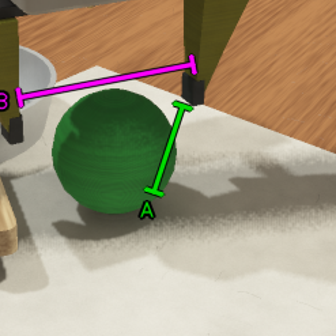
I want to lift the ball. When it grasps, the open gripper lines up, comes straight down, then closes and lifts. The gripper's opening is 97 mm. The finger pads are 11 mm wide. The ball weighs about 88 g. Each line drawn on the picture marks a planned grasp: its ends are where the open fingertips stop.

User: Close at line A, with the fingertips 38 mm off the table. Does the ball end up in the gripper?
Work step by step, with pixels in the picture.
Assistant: Open fingertips: (153, 191) and (182, 106)
Way in: clear.
The fingers overlap it by 17 mm from their tips.
They meet a corner or a slope.
That's too steep for friction to hold.
Answer: No.
